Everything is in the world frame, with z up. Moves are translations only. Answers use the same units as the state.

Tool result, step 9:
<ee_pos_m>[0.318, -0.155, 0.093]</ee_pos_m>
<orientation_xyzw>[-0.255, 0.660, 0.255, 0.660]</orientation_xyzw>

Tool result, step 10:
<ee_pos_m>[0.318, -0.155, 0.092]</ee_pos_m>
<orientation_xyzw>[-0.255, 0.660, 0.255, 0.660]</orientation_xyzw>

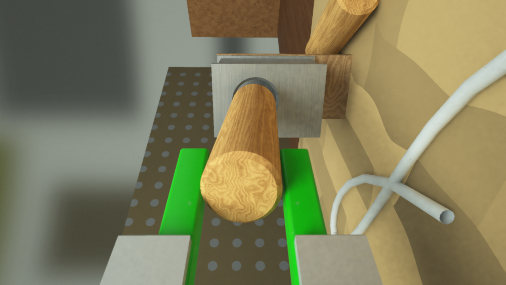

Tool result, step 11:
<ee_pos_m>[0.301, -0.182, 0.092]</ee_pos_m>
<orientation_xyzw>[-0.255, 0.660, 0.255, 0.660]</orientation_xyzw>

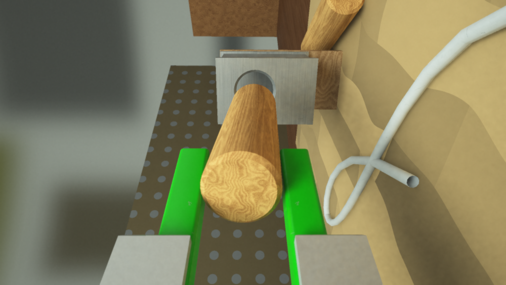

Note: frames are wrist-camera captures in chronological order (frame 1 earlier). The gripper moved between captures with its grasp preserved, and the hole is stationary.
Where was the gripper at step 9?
[0.318, -0.155, 0.093]
